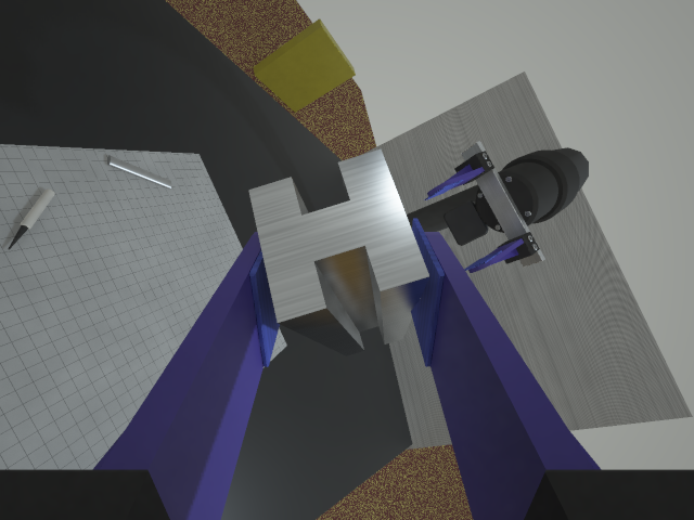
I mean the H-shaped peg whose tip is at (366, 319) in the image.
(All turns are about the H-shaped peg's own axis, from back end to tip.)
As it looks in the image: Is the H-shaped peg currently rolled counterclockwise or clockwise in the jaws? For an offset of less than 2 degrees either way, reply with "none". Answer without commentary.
Counterclockwise
